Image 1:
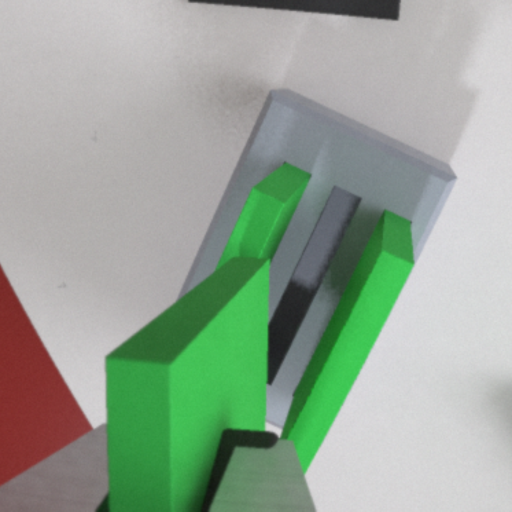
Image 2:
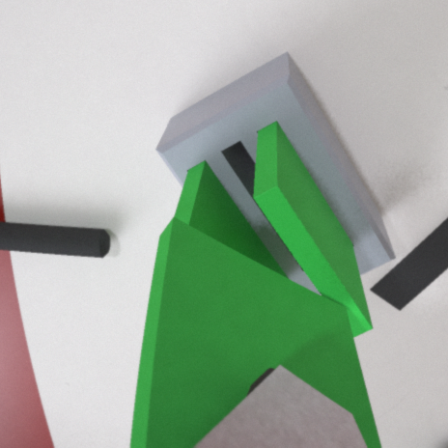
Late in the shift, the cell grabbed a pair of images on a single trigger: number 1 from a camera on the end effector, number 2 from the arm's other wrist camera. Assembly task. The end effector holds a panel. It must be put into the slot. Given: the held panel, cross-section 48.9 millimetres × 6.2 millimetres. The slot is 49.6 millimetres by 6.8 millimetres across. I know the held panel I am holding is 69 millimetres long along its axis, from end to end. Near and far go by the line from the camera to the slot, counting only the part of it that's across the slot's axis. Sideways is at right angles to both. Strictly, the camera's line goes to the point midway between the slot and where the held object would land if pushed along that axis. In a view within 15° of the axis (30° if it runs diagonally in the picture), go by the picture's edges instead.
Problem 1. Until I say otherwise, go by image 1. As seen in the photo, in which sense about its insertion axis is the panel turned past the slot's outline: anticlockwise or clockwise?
anticlockwise

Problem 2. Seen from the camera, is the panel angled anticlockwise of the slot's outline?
Yes

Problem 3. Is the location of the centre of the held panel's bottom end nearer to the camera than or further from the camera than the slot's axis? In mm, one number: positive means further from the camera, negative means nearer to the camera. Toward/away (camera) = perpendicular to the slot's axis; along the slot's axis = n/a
9

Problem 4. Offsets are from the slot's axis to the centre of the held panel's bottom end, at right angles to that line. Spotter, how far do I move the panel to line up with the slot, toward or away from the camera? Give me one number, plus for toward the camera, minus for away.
+9 mm

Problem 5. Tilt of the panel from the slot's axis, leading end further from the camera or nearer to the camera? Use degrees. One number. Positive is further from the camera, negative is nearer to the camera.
5

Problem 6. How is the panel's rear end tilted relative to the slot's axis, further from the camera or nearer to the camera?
nearer
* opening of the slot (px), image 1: [301, 289]
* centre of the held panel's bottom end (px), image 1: [248, 394]
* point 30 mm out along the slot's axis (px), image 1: [283, 329]
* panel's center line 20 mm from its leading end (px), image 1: [229, 432]
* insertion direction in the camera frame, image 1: [0.09, -0.04, 0.99]
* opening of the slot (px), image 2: [273, 210]
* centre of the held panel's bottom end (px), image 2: [257, 274]
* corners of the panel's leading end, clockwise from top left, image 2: [173, 216], [346, 307], [330, 322], [159, 235]
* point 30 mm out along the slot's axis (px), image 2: [274, 265]
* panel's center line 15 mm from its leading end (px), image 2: [260, 319]
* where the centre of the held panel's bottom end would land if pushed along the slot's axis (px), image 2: [260, 188]
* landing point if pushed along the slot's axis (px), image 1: [284, 320]
